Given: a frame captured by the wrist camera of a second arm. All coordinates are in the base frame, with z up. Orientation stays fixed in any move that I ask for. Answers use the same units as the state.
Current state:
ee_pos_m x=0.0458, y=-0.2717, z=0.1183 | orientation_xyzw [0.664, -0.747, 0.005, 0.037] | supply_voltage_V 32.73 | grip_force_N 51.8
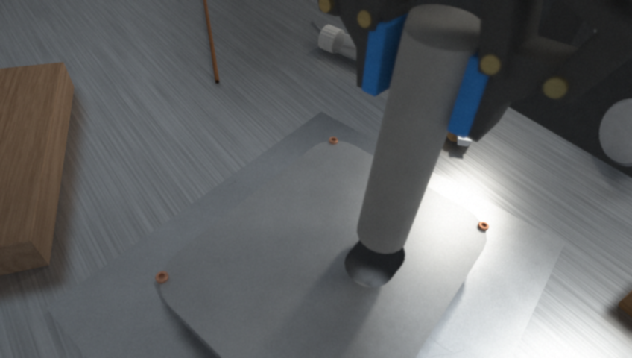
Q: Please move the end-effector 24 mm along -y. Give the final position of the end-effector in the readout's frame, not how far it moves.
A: x=0.0458, y=-0.2957, z=0.1183
